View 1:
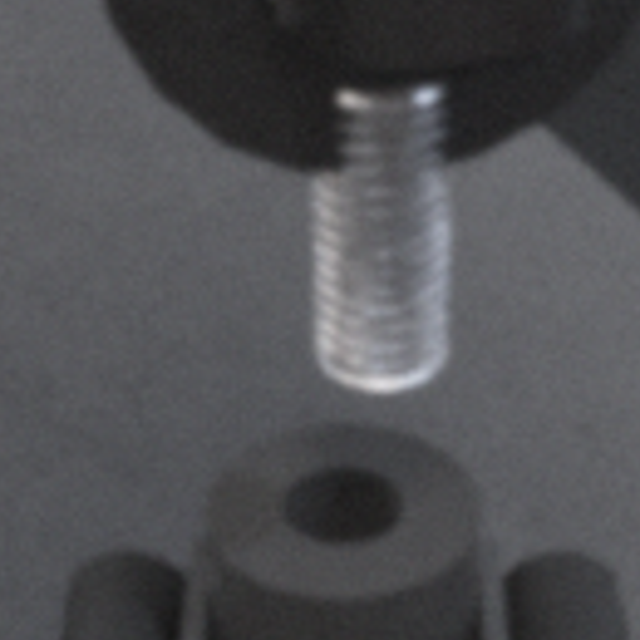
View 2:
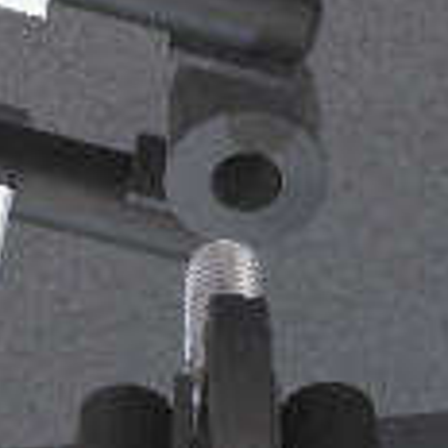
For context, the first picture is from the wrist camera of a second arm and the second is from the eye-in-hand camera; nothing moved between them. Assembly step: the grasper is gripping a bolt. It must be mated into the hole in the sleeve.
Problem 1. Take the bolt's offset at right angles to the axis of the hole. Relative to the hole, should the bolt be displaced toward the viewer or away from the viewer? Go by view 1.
Away from the viewer
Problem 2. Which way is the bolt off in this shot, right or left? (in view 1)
It's off to the right.
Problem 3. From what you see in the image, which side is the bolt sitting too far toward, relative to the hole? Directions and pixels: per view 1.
The right
